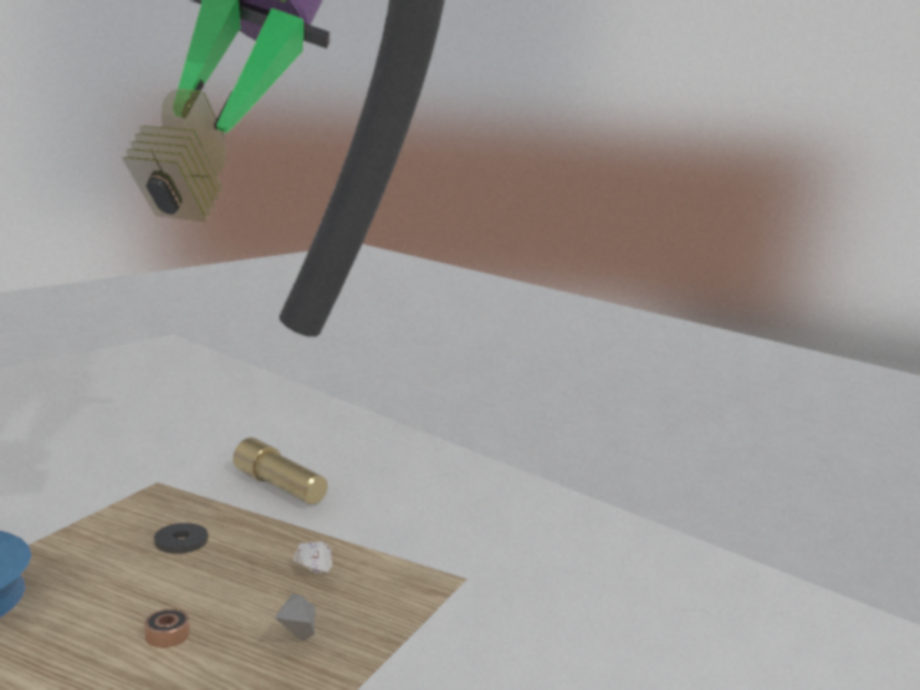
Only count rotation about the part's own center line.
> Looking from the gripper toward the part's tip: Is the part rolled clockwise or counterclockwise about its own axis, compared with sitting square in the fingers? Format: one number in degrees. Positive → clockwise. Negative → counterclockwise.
17

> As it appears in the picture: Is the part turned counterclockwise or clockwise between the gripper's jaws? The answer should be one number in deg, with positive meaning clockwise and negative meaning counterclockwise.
-17

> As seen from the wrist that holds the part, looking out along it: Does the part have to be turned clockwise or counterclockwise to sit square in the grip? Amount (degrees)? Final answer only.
counterclockwise, 17 deg

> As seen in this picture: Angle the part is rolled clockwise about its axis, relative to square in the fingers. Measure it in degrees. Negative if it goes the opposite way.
-17
